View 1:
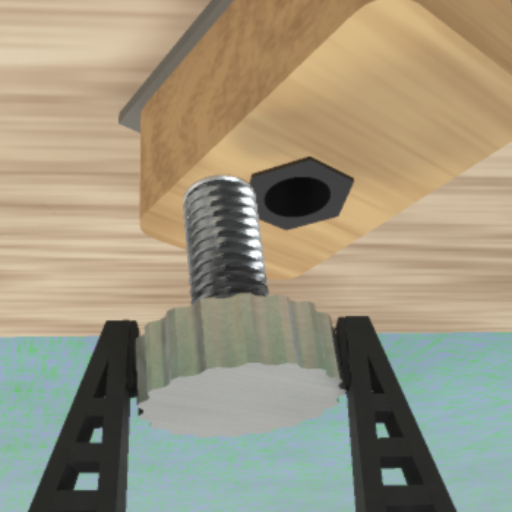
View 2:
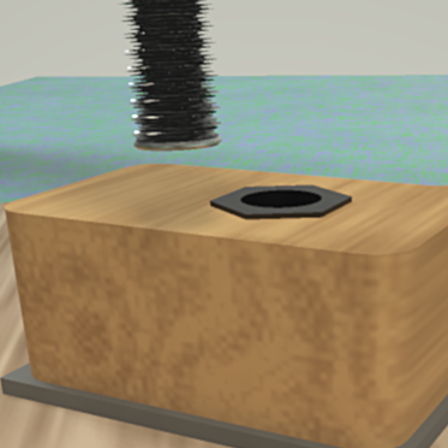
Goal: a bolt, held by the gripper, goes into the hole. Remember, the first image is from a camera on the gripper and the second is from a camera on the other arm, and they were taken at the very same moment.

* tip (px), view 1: (218, 196)
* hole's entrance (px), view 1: (297, 197)
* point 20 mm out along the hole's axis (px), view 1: (304, 266)
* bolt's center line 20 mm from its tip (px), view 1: (227, 276)
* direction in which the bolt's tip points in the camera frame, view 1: [-0.10, -0.89, 0.44]
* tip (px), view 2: (178, 145)
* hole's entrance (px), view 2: (281, 198)
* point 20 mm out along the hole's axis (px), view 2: (279, 94)
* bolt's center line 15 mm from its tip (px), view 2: (170, 51)
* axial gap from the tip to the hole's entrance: 14.6 mm
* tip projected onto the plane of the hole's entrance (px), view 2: (183, 228)
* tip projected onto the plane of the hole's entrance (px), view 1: (216, 143)
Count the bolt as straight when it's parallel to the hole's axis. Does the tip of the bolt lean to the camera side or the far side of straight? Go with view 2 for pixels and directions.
It leans to the camera side, by 3°.
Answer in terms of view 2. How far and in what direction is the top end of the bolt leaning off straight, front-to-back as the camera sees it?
3° away from the camera
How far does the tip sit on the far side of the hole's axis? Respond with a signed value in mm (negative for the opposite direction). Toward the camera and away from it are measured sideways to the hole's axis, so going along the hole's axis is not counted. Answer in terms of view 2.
-22.3
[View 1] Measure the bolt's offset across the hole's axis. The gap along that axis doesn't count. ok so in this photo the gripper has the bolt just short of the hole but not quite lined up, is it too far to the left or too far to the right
too far to the left
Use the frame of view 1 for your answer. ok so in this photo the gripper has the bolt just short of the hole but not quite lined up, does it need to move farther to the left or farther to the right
farther to the right
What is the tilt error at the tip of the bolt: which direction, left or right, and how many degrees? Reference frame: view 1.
Left, 3°
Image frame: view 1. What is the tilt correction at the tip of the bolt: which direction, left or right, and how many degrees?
Right, 3°
